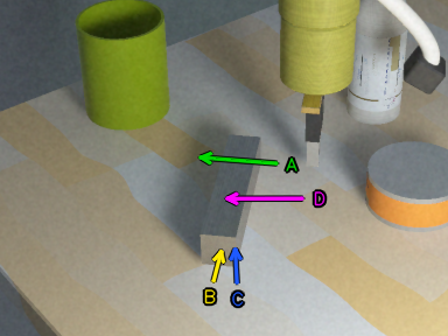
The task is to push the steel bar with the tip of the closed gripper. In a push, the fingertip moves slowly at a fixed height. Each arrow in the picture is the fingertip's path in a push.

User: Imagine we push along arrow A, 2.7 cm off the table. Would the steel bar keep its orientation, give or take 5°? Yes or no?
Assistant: No
